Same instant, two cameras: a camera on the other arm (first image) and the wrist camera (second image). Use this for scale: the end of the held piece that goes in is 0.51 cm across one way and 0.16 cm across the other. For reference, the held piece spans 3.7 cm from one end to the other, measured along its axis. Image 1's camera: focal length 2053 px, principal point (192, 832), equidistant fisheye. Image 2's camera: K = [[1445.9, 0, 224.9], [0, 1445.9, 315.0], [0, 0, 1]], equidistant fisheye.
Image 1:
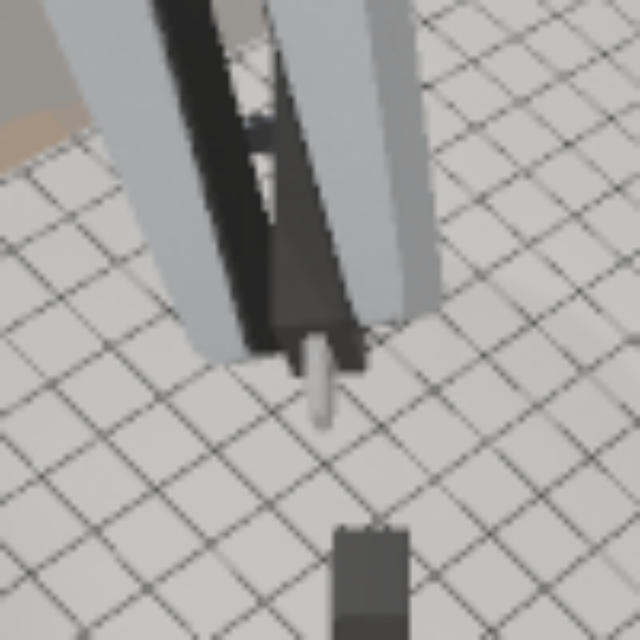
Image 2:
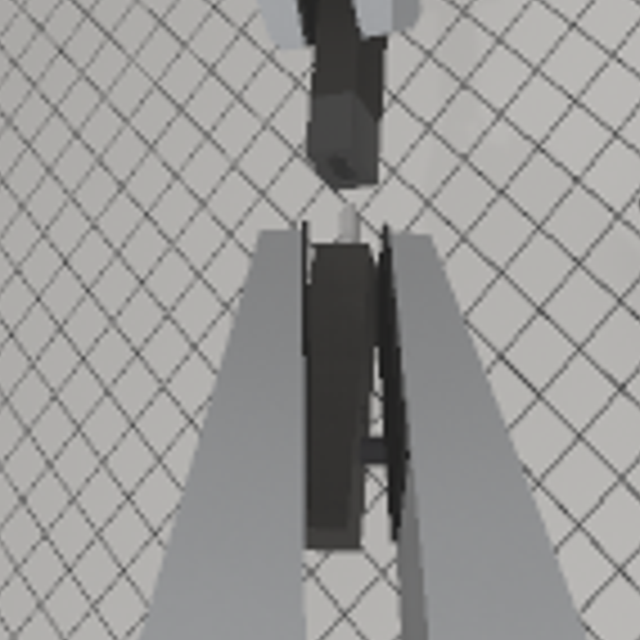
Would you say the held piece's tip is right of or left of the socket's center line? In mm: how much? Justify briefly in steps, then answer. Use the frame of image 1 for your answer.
Tip at (320, 423), socket at (368, 549)
Gap along the axis ≈ 8.4 mm
Pushed straight in, it lands at (320, 522)
Its miss has a component of 48.8 px left
Scale that way ≈ 12.92 px/mm
Offset = 48.8 / 12.92 = 3.8 mm
Answer: Left, 3.8 mm

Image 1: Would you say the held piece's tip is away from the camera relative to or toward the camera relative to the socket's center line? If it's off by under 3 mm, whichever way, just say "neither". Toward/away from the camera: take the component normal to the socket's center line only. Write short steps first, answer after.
Image 1: tip at (320, 423), socket at (368, 549)
Image 2: tip at (352, 209), socket at (341, 169)
Let g be the gap along the axis, d the offset away from image 1's camera, and s the offset to the right in image 1
s ≈ -3.8 mm
In image 1 it looks 9.8 mm out along the axis: 0.93 g - 0.38 d = 9.8
In image 2 it looks 4.2 mm out along the axis: 0.87 g + 0.45 d + 0.18 s = 4.2
Solving: g = 8.4 mm, d = -5.3 mm
Answer: Toward

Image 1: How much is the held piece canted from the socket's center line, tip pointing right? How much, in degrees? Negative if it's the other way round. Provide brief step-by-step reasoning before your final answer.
Tip at (320, 423)
10 mm back along its center line: (319, 311)
If it were straight, that would be at (319, 311)
The difference has a component of 0.1 px left
At about 12.58 px/mm, that's 0.1 / 12.58 = 0.0 mm
Its rear end leans asin(0.0 / 10) = 0° that way
Answer: 0

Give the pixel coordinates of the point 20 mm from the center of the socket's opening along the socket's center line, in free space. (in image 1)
(366, 325)

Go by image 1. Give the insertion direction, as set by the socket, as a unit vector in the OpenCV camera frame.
[-0.02, 0.97, -0.25]

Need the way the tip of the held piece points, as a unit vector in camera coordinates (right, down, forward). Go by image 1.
[-0.02, 0.97, -0.25]

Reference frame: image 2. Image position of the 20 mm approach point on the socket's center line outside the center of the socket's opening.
(328, 327)

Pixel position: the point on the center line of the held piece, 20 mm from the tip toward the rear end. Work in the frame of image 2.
(338, 379)

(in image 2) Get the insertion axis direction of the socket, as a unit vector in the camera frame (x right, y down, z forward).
[0.11, -0.91, 0.39]

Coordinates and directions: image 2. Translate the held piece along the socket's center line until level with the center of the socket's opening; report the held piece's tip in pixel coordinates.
(357, 143)
